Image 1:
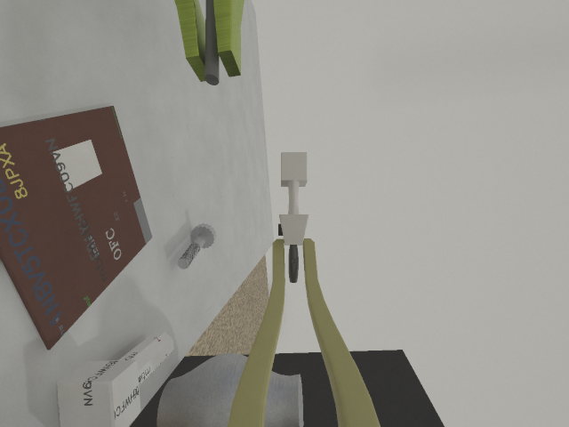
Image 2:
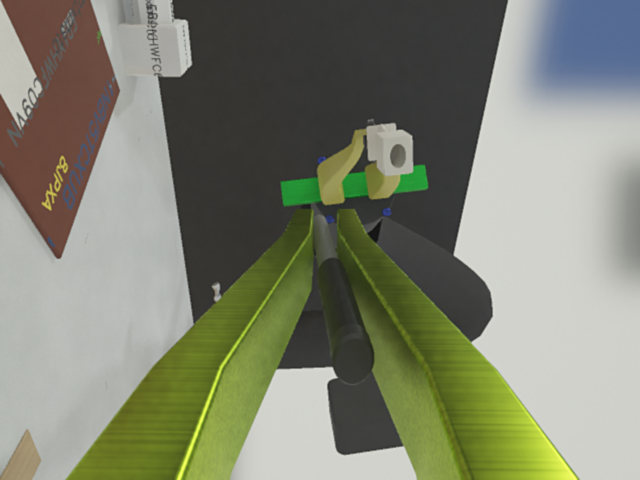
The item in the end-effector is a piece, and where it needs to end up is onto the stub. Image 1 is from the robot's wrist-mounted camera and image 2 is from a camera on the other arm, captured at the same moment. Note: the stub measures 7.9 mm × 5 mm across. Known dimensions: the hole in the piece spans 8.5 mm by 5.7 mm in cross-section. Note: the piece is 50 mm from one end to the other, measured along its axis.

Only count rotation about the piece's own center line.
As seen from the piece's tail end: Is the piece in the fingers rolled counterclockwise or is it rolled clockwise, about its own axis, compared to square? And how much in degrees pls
0°
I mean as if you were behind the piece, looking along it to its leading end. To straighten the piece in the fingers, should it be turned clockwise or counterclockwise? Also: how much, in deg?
0°
